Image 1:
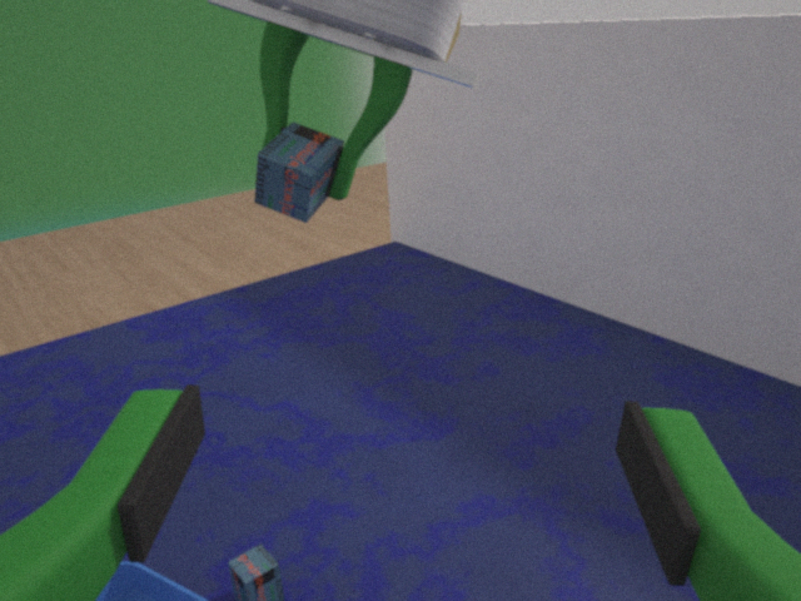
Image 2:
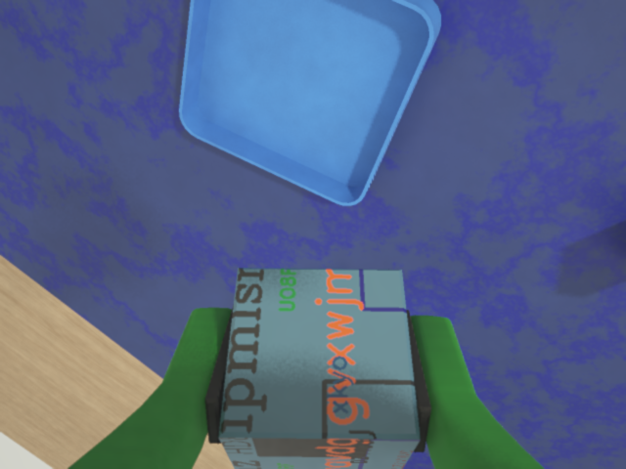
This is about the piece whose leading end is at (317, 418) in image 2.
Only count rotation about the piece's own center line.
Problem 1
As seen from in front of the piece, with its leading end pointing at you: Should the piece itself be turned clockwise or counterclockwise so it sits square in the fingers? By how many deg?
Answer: 2° counterclockwise

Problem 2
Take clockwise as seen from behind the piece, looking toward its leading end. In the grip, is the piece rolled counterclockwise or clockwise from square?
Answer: counterclockwise

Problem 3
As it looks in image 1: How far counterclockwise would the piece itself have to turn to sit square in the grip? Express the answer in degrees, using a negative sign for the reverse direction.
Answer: +2
